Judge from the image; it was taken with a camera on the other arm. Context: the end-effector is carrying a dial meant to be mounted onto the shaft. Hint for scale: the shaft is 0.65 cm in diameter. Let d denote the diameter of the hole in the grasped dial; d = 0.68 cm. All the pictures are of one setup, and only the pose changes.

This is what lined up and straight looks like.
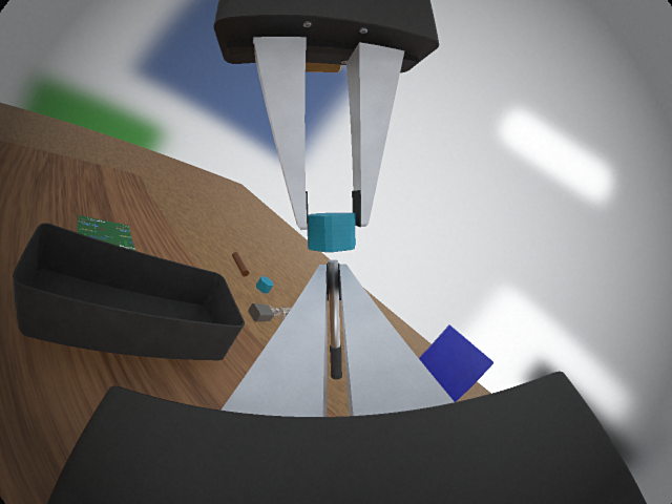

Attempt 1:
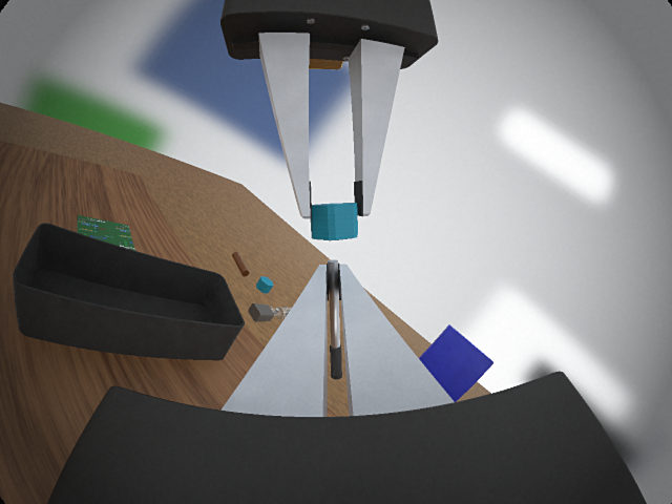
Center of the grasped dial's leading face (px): (335,236)
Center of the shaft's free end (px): (332,261)
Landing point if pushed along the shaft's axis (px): (336,259)

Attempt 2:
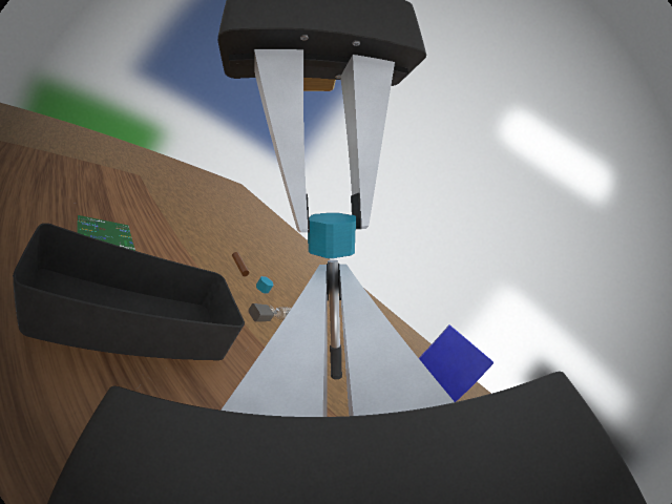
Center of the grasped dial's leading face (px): (332,249)
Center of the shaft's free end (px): (332,261)
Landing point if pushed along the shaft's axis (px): (332,260)

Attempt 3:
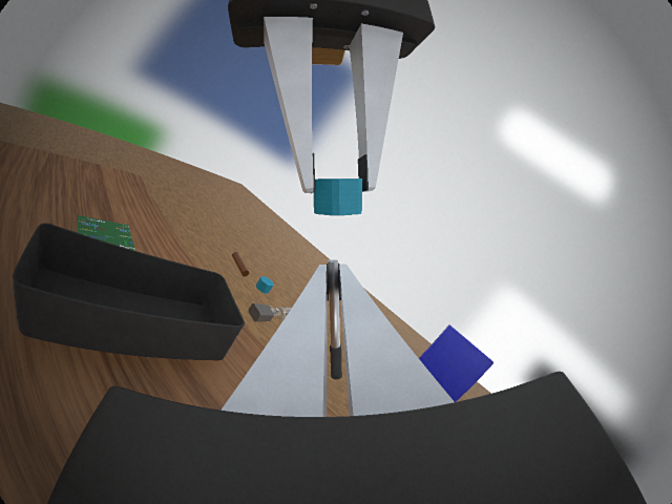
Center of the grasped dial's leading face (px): (338,212)
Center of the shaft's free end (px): (332,261)
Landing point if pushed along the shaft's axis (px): (339,260)

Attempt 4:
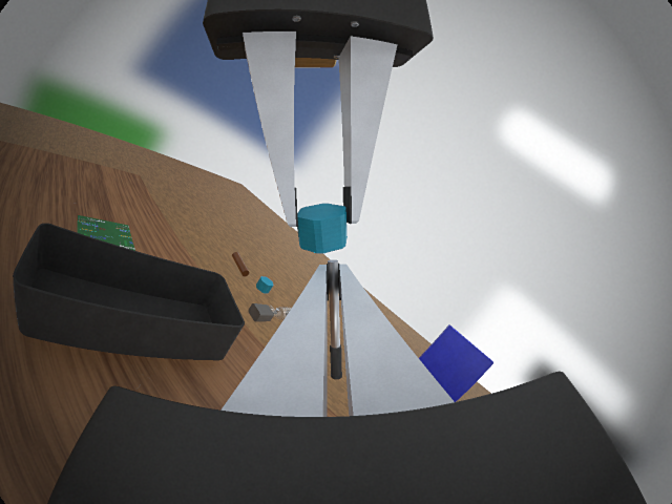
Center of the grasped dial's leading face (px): (323,242)
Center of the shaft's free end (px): (332,261)
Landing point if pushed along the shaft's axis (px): (324,260)

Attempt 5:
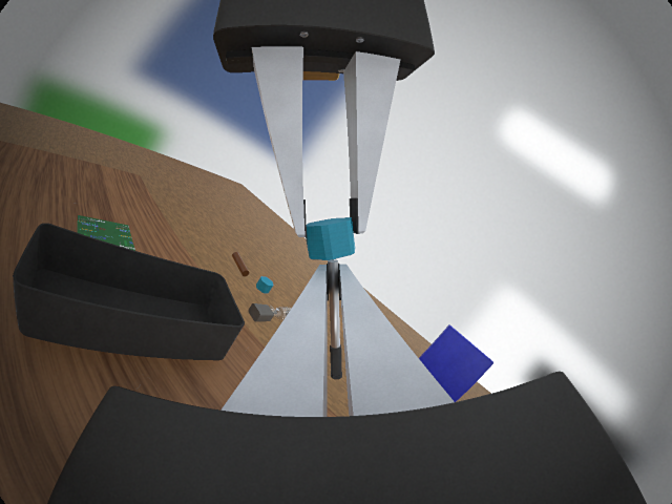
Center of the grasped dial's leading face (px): (332,253)
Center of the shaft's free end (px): (332,261)
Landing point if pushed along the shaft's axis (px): (333,260)

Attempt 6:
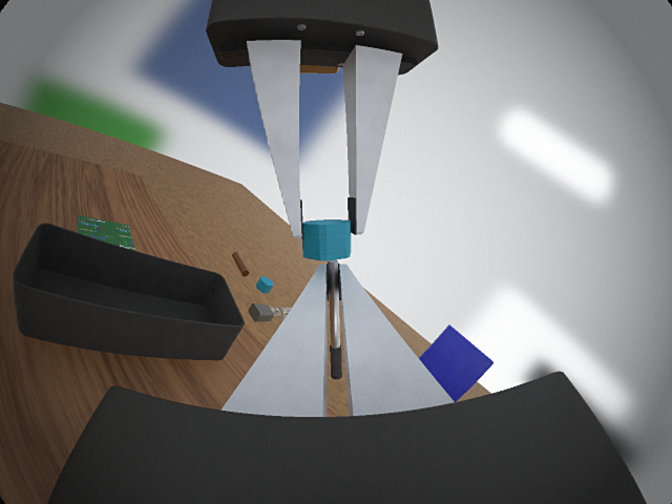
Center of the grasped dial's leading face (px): (327,254)
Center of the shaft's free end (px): (332,261)
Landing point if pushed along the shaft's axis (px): (327,261)

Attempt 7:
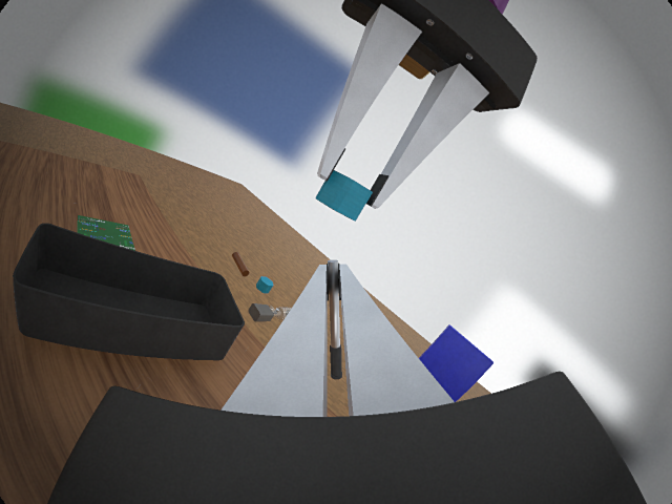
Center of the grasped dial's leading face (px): (336,209)
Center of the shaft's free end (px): (332,261)
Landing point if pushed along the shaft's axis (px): (337,258)
